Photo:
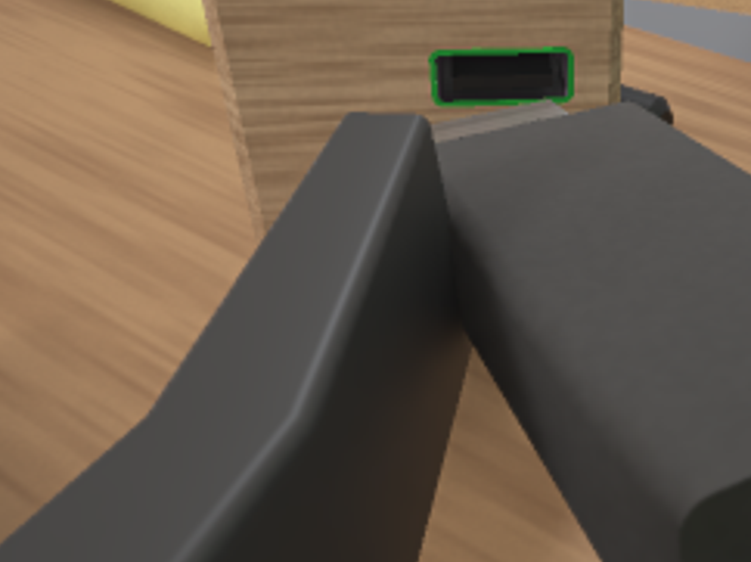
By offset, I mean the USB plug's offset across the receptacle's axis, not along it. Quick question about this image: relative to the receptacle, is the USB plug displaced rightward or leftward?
It's displaced leftward.
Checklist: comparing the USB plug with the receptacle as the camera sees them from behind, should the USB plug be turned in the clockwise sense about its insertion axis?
Yes
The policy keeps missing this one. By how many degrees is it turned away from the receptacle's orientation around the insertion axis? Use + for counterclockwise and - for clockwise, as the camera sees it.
3.8°
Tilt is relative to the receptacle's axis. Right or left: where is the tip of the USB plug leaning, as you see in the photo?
left
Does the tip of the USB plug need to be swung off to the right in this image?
Yes.
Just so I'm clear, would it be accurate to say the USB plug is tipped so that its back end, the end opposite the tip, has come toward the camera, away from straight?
Yes
